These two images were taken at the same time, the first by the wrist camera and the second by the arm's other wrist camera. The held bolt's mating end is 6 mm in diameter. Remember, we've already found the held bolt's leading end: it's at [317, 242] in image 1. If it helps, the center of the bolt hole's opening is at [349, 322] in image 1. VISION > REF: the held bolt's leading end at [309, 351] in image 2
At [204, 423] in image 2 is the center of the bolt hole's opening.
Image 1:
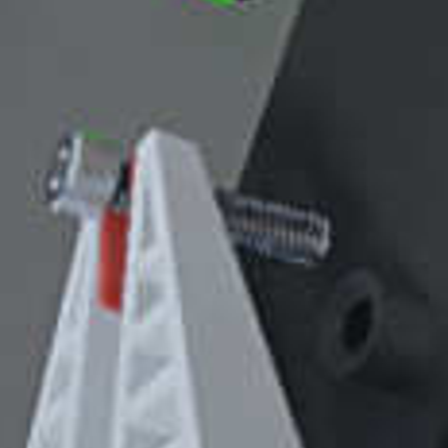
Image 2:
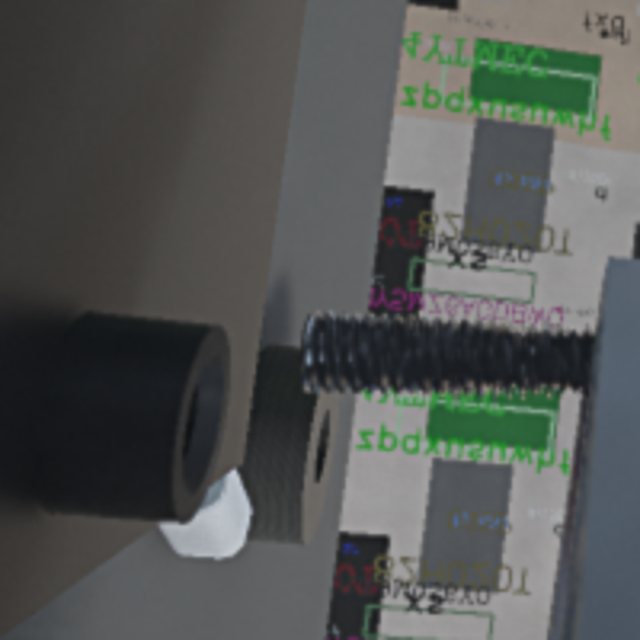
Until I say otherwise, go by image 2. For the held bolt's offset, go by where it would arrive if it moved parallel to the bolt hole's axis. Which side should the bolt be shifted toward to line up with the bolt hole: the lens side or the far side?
the lens side

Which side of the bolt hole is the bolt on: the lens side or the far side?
the far side

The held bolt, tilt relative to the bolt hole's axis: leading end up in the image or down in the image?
Down

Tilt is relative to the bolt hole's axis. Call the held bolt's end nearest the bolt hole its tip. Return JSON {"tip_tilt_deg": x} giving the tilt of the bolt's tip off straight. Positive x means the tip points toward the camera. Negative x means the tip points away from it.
{"tip_tilt_deg": -4}

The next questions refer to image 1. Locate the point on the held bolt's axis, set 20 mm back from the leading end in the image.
[162, 198]

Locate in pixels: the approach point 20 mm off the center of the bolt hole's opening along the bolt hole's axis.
[200, 272]

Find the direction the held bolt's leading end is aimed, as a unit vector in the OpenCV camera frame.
[0.91, 0.28, 0.31]

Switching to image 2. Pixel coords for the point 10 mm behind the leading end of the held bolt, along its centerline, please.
[452, 356]

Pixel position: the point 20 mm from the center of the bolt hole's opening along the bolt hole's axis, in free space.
[519, 452]

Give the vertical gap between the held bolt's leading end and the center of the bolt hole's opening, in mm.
4.7

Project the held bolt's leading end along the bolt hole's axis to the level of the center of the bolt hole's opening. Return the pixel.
[240, 344]

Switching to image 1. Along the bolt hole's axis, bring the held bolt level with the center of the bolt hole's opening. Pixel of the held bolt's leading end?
[350, 254]
